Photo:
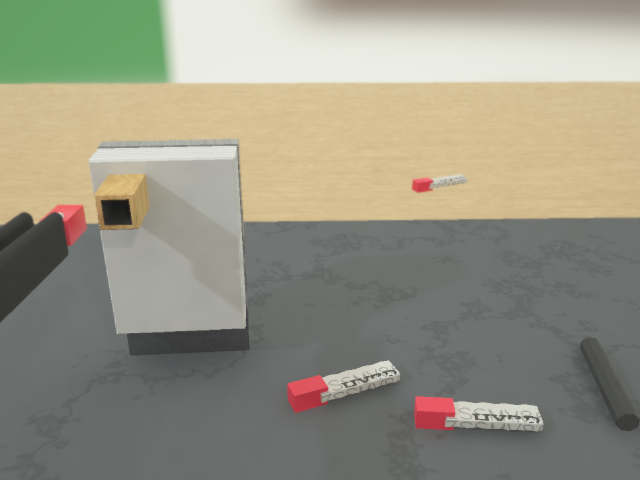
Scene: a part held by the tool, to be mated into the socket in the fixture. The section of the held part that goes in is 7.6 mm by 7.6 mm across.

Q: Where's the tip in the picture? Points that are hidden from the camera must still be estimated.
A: (73, 216)
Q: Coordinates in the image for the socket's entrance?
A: (116, 212)
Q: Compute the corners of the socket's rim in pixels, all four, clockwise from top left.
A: (100, 199), (128, 199), (132, 224), (104, 225)
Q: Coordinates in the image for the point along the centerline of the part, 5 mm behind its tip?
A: (66, 222)
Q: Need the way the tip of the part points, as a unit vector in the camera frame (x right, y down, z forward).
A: [0.01, -0.41, 0.91]
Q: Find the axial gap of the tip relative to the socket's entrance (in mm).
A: 3 mm
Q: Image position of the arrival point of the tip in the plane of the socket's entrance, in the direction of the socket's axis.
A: (76, 212)
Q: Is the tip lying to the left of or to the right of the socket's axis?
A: left
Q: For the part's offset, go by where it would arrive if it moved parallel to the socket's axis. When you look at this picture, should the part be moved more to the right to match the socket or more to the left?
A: right
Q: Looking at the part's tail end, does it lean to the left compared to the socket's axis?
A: yes
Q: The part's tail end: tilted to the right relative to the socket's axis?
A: no
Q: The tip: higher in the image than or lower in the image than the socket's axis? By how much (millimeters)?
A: 0 mm
